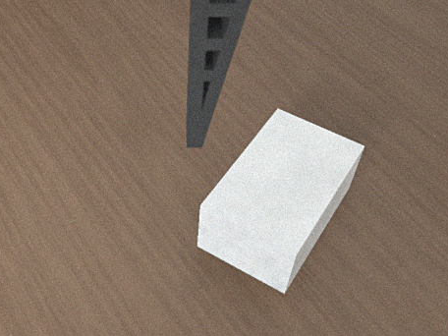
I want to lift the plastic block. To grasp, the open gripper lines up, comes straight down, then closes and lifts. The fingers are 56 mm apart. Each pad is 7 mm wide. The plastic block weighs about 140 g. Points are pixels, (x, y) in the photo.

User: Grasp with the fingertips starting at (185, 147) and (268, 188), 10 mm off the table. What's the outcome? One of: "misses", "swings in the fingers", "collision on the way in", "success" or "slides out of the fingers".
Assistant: collision on the way in
